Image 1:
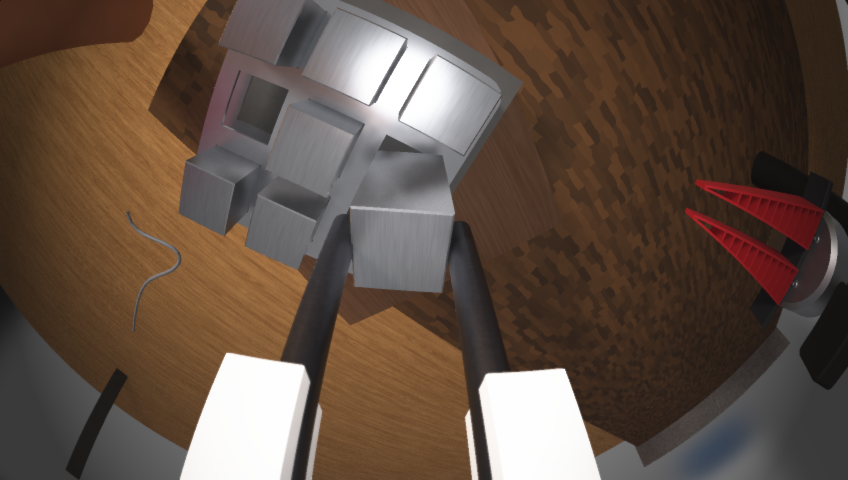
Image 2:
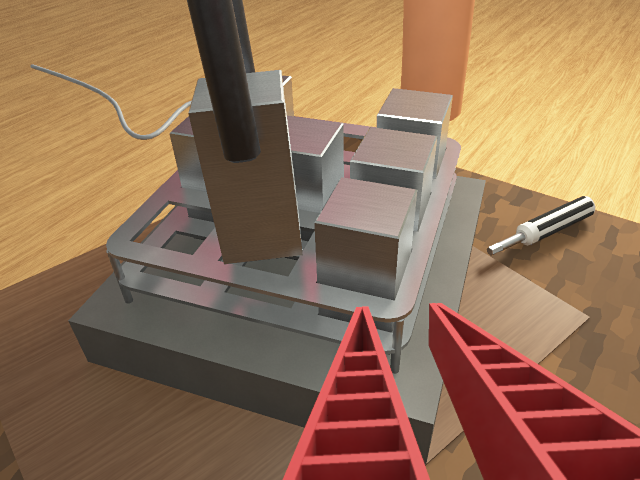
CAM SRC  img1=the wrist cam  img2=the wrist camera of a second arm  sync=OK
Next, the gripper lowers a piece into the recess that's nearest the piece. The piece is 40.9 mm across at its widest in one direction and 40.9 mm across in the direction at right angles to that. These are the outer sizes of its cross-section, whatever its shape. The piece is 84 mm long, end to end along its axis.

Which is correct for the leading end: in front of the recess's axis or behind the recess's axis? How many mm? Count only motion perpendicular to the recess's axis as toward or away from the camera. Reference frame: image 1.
Behind, 2.0 mm
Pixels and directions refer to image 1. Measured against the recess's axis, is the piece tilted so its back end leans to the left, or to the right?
Left
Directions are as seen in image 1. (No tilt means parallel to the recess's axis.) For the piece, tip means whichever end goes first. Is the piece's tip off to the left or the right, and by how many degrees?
The right, 4°
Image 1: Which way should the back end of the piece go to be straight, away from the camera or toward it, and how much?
Toward the camera, 2 degrees.
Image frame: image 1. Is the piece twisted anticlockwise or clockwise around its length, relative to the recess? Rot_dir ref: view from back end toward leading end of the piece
Anticlockwise
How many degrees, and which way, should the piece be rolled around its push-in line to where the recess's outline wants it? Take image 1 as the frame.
25° clockwise.
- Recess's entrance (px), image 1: (399, 174)
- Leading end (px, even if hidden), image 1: (408, 181)
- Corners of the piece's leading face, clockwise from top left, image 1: (379, 151), (440, 155), (434, 210), (377, 206)
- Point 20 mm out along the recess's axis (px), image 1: (399, 184)
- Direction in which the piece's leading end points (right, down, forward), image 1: [0.00, -0.54, 0.84]
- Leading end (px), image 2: (263, 237)
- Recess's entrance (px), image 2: (267, 244)
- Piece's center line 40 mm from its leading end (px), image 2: (252, 173)
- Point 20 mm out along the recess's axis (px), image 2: (264, 216)
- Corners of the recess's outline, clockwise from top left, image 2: (250, 216), (315, 229), (288, 276), (217, 260)
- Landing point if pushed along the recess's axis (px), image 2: (265, 251)
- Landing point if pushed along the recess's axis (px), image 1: (407, 177)
